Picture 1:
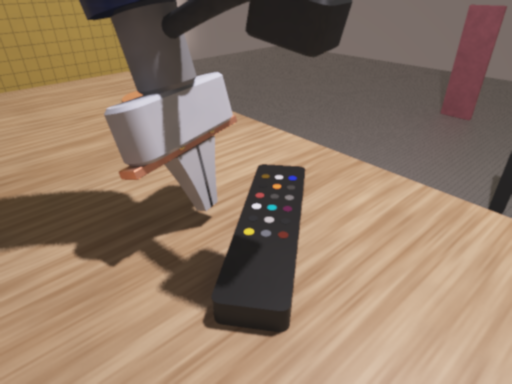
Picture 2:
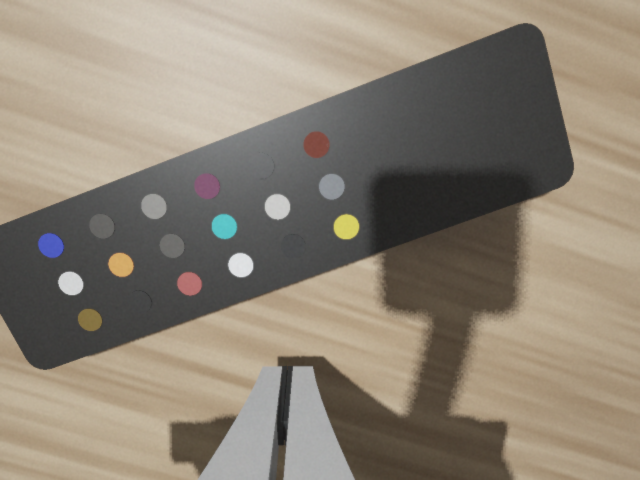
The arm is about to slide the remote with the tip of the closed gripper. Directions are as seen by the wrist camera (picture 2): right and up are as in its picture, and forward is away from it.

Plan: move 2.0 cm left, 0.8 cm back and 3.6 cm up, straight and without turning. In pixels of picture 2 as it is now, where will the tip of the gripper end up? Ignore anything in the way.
(219, 264)

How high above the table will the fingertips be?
1.2 cm

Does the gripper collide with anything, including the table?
Yes.
